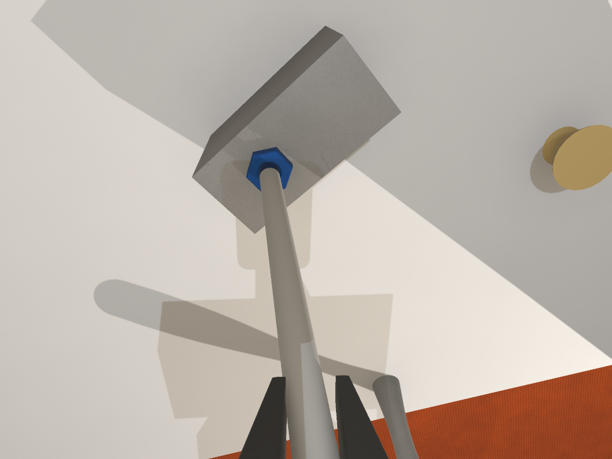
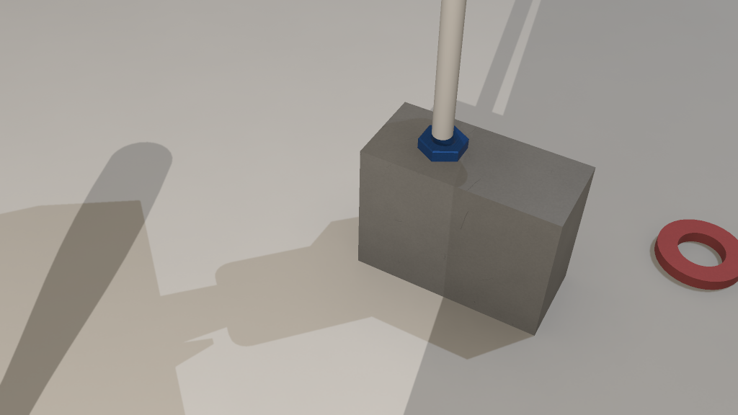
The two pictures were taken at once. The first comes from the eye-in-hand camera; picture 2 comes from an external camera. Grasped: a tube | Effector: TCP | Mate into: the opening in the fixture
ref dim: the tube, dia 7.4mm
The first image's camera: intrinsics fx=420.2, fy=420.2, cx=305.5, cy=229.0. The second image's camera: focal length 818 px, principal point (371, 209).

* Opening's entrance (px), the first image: (269, 172)
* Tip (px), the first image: (269, 177)
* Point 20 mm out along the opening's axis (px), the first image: (269, 195)
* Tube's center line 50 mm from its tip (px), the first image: (282, 256)
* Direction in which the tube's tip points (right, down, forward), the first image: [-0.14, -0.52, 0.84]
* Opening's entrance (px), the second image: (443, 137)
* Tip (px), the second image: (442, 132)
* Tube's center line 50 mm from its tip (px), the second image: (453, 9)
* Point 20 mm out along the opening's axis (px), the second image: (448, 89)
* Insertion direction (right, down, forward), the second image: [-0.02, 0.73, 0.69]
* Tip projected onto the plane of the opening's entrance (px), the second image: (441, 138)
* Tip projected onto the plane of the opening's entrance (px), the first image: (269, 174)
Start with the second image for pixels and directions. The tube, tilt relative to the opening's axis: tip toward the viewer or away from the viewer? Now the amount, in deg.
Away, 5 degrees
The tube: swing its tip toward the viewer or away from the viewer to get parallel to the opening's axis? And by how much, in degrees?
Toward, 5 degrees
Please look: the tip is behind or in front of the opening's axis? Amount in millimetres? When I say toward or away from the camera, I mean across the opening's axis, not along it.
0 mm
